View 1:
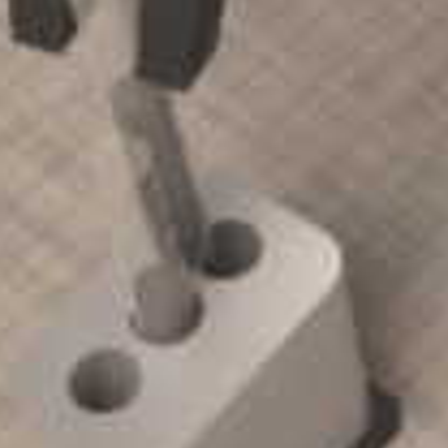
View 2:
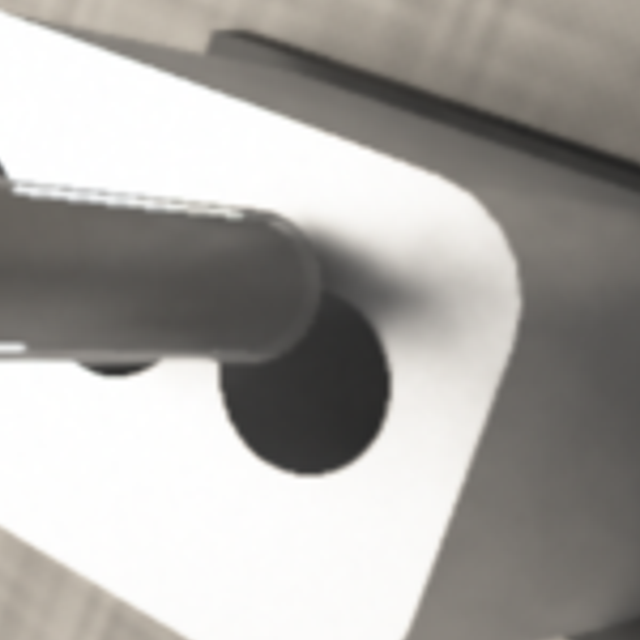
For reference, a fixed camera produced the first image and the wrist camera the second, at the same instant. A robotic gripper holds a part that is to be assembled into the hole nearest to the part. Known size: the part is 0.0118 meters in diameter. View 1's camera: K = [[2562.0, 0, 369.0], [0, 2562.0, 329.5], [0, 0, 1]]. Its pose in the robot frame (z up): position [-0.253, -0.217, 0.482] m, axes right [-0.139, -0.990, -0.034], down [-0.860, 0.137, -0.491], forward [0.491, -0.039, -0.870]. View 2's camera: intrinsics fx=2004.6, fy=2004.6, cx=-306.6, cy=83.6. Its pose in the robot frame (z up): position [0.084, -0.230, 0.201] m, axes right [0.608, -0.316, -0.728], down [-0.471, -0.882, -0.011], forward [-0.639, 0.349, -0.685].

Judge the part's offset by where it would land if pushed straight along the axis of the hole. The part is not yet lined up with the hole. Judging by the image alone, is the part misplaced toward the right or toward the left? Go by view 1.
Toward the left
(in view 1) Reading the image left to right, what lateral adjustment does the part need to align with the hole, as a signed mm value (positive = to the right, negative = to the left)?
+8 mm
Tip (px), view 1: x=184, y=251
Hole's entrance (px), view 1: x=226, y=249
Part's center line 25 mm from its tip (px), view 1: x=161, y=175
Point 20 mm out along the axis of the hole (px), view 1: x=210, y=188
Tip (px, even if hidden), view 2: x=255, y=283
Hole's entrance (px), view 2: x=302, y=381
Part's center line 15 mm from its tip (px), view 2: x=147, y=276
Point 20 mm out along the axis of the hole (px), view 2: x=157, y=383
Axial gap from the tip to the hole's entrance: 1 mm
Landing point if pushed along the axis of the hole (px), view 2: x=264, y=284
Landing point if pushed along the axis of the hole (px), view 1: x=186, y=255
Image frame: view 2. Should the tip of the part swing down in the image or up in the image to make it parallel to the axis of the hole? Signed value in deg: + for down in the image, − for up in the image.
-0.3
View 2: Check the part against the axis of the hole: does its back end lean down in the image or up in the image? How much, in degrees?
0.3 degrees up
